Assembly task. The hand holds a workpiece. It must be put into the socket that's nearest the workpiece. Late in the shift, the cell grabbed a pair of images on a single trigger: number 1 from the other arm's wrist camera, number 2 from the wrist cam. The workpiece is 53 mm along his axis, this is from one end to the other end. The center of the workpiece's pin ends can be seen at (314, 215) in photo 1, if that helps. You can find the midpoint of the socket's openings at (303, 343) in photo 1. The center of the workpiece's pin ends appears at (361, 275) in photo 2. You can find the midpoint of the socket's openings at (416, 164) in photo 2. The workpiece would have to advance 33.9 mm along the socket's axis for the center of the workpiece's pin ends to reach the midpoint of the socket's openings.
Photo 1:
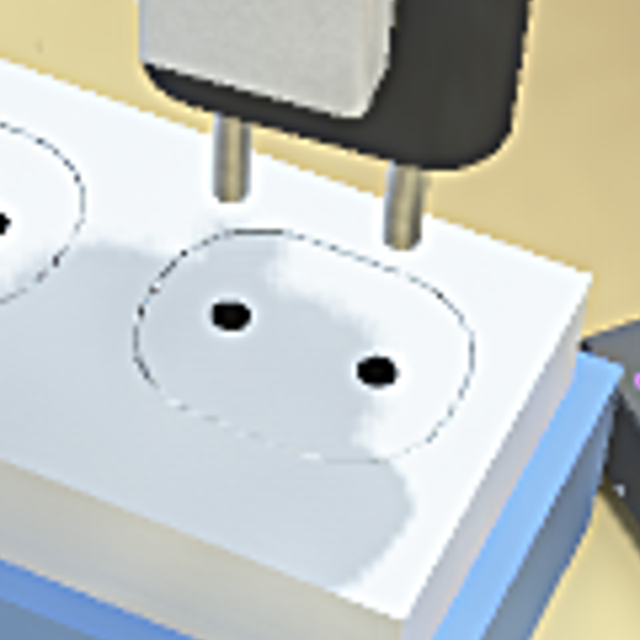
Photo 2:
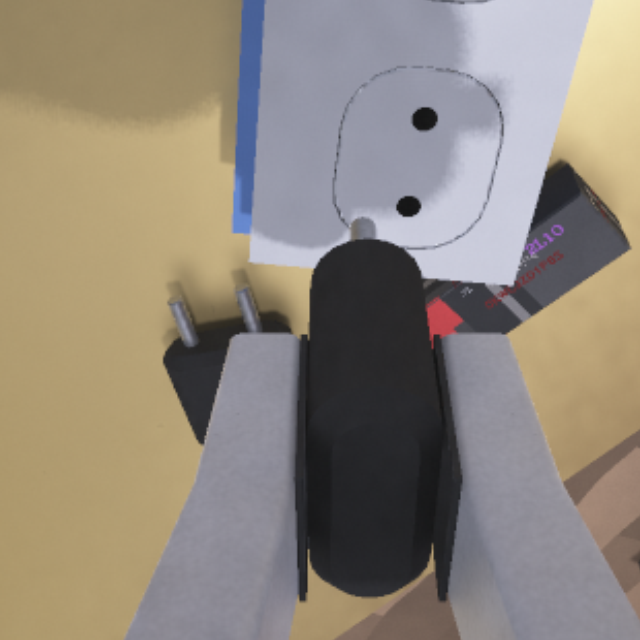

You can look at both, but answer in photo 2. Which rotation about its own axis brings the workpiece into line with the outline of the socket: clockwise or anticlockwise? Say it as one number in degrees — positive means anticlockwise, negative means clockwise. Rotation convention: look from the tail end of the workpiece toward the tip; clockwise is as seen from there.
-6
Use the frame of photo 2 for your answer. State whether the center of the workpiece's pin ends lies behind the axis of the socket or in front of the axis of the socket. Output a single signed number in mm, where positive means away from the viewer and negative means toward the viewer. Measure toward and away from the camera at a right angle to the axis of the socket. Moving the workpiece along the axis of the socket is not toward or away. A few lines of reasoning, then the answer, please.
Photo 2: tip at (361, 275), socket at (416, 164)
Photo 1: tip at (314, 215), socket at (303, 343)
Let g be the gap along the axis, d the offset away from photo 2's camera, and s the offset to the right in photo 2
s ≈ -11.9 mm
In photo 2 it looks 16.6 mm out along the axis: 0.47 g + 0.88 d + 0.06 s = 16.6
In photo 1 it looks 13.4 mm out along the axis: 0.66 g - 0.1 d + 0.74 s = 13.4
Solving: g = 33.9 mm, d = 1.6 mm
Answer: +1.6
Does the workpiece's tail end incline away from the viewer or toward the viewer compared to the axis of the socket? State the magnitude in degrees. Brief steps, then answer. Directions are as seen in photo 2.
If it were straight, the workpiece would be seen about 34° from end-on
It's seen about 34° from end-on
Its tail end leans 34 - 34 = 0°
Answer: 0 degrees
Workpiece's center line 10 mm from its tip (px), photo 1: (320, 147)
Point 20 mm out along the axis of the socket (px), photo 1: (313, 224)
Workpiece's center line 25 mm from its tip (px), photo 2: (365, 370)
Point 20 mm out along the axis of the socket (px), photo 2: (424, 217)
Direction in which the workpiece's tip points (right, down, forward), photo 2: [0.00, -0.63, 0.78]
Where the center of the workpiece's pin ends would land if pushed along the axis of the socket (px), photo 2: (357, 178)
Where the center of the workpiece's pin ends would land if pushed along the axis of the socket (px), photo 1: (297, 422)
